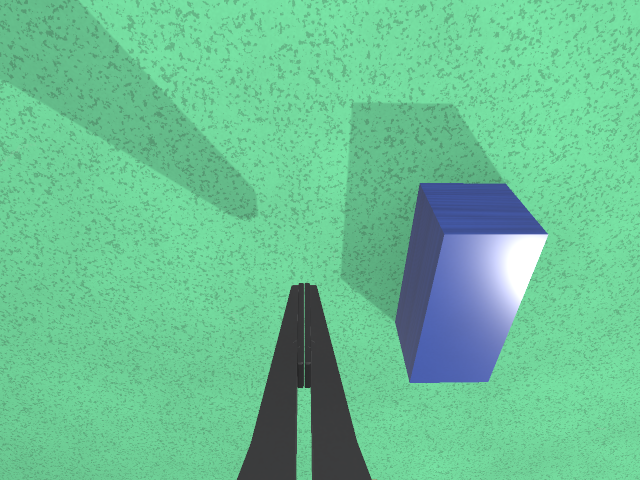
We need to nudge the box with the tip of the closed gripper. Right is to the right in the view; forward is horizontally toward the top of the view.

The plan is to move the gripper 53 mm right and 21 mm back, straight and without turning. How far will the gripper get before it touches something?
About 34 mm
